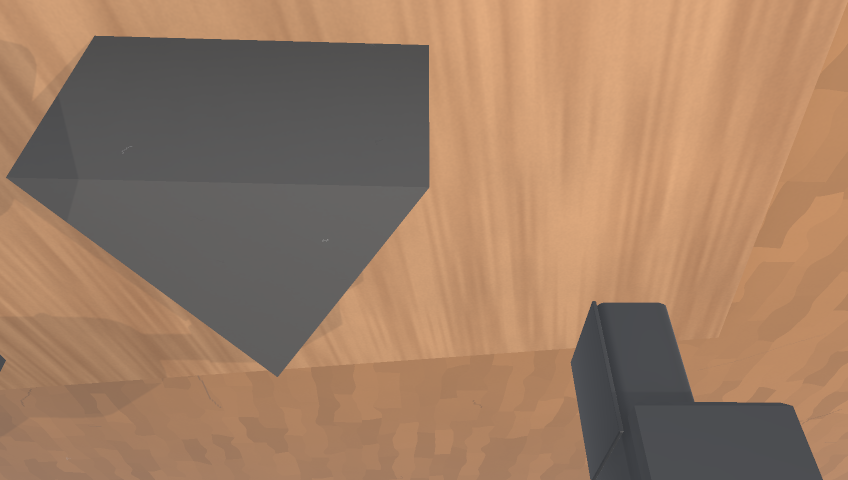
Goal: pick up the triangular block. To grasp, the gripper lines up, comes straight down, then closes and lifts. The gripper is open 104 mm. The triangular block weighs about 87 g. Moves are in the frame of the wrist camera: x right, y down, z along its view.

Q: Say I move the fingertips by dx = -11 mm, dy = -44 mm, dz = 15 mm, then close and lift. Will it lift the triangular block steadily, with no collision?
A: Yes.
